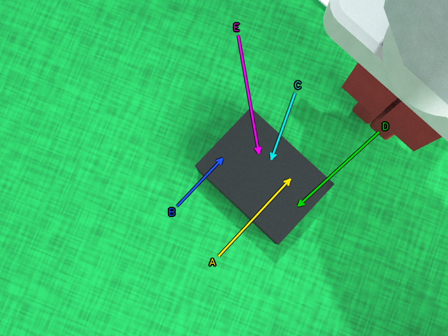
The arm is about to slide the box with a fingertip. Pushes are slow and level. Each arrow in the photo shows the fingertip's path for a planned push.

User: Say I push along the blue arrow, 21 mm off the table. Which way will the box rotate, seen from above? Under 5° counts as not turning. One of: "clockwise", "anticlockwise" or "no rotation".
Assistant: clockwise
